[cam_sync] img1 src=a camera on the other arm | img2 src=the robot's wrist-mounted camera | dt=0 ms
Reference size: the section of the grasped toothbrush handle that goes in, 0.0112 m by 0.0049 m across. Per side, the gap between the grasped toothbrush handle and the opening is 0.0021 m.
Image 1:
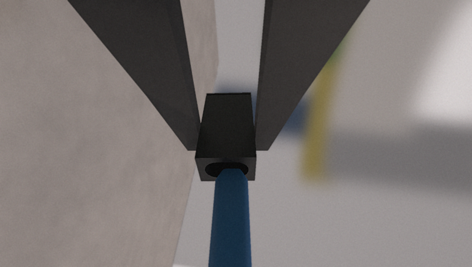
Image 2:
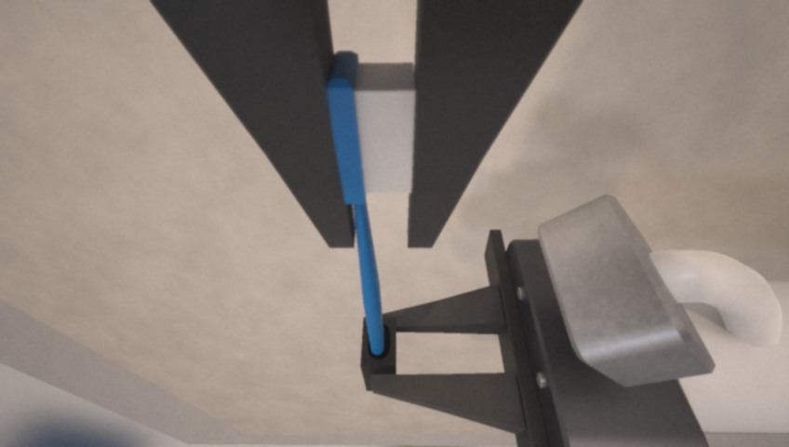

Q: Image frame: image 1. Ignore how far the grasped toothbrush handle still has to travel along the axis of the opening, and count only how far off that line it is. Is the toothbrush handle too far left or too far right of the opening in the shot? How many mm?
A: Right, 1.8 mm
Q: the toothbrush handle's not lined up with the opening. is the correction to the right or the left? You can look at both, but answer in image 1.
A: to the left
